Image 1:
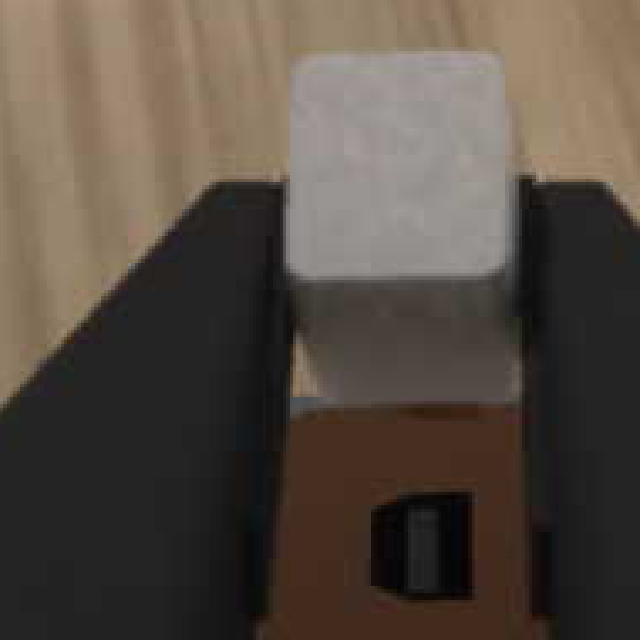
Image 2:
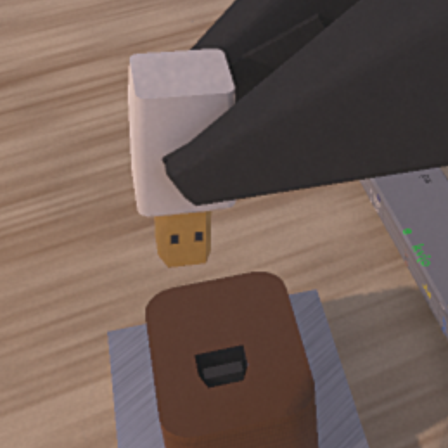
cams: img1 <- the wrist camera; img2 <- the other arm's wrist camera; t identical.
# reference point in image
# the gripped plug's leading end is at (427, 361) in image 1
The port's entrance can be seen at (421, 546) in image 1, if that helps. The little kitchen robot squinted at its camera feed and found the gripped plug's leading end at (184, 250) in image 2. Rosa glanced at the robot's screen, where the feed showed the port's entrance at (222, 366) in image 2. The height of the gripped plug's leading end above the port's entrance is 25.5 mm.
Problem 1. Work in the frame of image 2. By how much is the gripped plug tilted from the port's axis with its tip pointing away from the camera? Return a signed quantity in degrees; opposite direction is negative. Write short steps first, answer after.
Tip at (184, 250)
30 mm back along its center line: (181, 83)
If it were straight, that would be at (158, 86)
The difference has a component of 0.4 px away from the camera
At about 4.08 px/mm, that's 0.4 / 4.08 = 0.1 mm
Its back end leans asin(0.1 / 30) = 0° that way
Answer: 0

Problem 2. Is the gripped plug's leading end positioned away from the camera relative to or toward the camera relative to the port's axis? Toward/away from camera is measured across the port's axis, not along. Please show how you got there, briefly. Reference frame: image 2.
Image 2: tip at (184, 250), port at (222, 366)
Image 1: tip at (427, 361), port at (421, 546)
Let g be the gap along the axis, d the offset away from image 2's camera, and s the offset to the right in image 2
s ≈ -3.2 mm
In image 2 it looks 17.9 mm out along the axis: 0.66 g + 0.75 d + 0.01 s = 17.9
In image 1 it looks 2.2 mm across the axis (right is positive): 0.98 d - 0.18 s = 2.2
Solving: g = 25.3 mm, d = 1.7 mm
Answer: Away
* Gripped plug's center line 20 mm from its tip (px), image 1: (409, 246)
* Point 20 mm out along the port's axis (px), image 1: (405, 440)
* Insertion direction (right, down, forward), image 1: [0.02, 0.56, 0.83]
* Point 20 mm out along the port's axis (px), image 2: (210, 280)
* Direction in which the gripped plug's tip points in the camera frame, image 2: [-0.08, 0.82, 0.57]
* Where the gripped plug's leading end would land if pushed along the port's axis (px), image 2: (202, 362)
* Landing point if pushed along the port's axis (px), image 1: (444, 505)

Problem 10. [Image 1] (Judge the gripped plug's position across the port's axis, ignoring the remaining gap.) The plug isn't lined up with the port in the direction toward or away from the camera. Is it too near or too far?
Too far

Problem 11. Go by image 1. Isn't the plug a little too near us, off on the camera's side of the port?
No
